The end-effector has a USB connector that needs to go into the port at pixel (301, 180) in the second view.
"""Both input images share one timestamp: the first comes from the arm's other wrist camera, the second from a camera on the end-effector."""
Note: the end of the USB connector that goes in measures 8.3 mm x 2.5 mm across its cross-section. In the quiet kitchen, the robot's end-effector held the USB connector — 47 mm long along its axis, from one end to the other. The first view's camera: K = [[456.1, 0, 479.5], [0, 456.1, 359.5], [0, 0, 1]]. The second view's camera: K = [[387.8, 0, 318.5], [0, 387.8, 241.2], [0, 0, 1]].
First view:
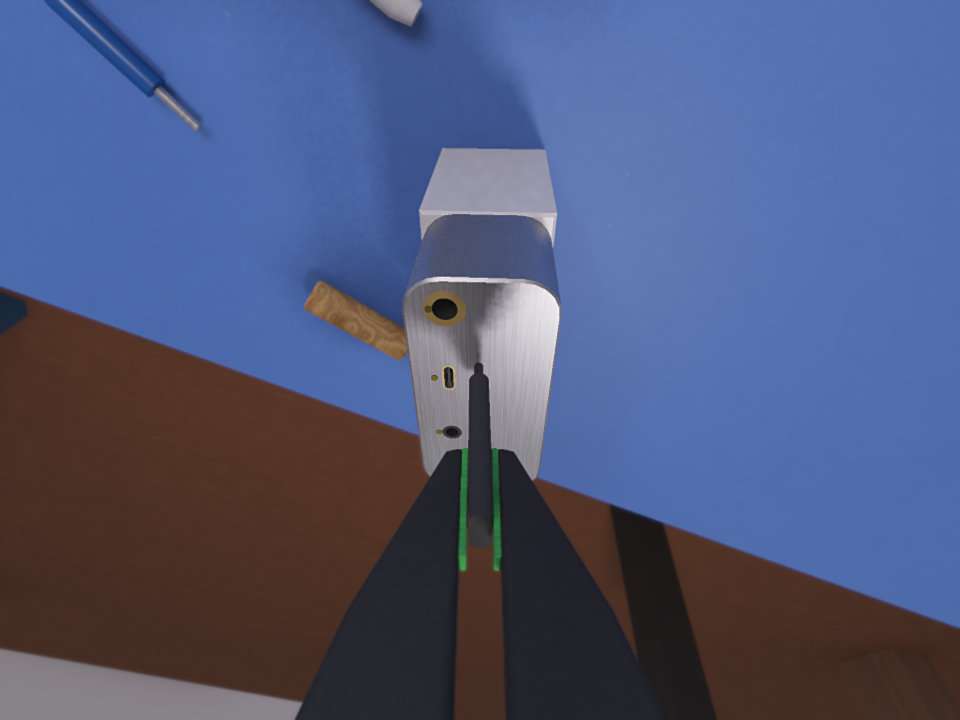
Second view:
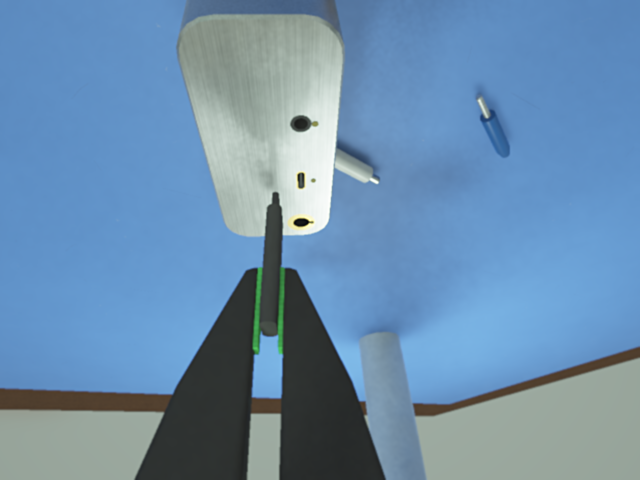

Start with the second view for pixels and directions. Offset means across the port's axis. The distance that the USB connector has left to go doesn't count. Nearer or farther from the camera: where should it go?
nearer
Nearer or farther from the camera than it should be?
farther
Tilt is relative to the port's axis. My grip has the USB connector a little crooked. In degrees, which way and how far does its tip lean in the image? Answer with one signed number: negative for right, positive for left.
-4°
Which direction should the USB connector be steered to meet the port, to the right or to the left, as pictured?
It should be steered to the right.
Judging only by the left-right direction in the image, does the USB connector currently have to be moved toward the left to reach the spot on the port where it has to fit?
No
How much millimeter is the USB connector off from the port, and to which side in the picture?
8.8 mm to the left
